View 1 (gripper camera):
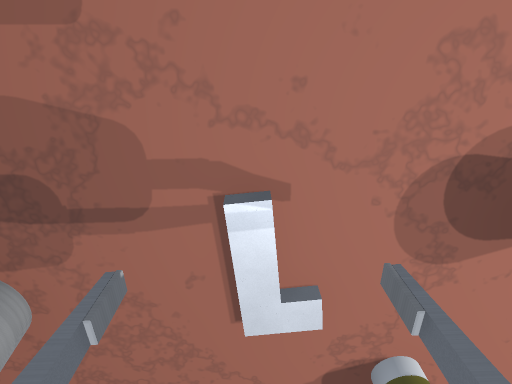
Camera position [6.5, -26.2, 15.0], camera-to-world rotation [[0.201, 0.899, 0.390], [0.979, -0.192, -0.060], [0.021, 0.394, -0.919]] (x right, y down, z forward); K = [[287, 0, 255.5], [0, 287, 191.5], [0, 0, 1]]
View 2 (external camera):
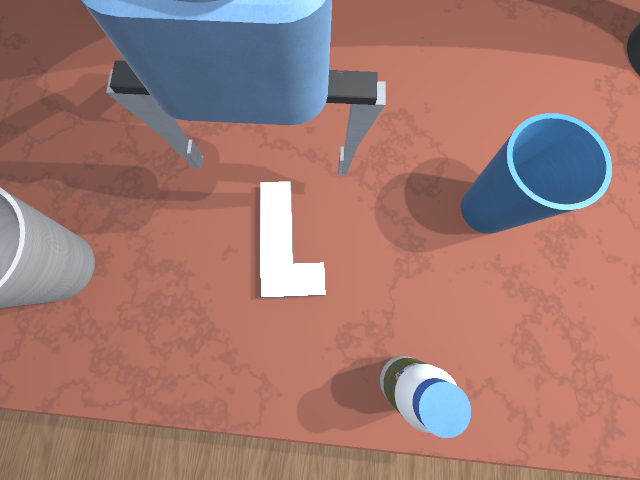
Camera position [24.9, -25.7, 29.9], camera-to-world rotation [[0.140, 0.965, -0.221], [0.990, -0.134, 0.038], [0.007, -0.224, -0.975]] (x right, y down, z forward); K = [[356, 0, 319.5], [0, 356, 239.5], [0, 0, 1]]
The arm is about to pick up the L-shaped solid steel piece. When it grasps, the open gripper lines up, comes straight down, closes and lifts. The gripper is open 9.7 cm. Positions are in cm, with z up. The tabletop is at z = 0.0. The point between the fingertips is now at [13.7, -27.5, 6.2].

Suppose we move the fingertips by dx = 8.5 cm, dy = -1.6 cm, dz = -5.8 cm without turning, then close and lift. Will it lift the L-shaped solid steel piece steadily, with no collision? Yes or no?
Yes

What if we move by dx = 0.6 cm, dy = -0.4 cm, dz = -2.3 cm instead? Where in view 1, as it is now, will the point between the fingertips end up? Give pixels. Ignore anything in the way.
[247, 255]

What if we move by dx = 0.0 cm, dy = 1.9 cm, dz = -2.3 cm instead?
[295, 234]
